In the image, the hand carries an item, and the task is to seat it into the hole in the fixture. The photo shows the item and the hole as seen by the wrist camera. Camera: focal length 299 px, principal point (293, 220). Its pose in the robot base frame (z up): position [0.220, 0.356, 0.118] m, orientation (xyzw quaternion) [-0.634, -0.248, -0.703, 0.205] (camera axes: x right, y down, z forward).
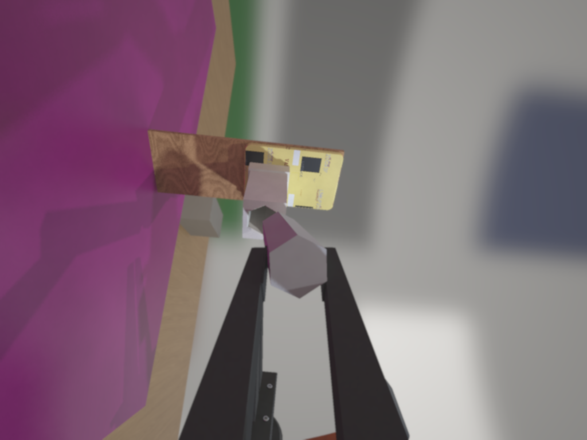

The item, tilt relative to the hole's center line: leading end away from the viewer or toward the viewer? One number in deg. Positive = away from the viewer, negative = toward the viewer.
28
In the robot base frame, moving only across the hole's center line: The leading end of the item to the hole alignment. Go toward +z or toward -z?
-z
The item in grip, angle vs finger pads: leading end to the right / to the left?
left
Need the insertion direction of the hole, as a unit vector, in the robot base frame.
[0.31, 0.95, 0.00]
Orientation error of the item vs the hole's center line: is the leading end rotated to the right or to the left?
left
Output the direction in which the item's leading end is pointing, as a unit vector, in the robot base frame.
[0.72, 0.69, -0.07]
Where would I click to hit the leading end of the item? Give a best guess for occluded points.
(278, 229)
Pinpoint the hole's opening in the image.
(263, 221)
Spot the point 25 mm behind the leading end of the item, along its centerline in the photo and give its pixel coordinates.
(281, 234)
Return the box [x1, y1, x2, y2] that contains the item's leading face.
[262, 212, 294, 246]
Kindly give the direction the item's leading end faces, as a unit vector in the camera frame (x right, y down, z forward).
[-0.13, -0.12, 0.98]
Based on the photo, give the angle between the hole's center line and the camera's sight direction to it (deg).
35
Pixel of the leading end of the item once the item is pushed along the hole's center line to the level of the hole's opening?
(279, 222)
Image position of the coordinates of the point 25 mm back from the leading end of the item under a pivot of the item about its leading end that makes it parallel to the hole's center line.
(277, 250)
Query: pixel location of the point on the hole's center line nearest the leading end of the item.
(262, 228)
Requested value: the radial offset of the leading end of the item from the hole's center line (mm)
12.5
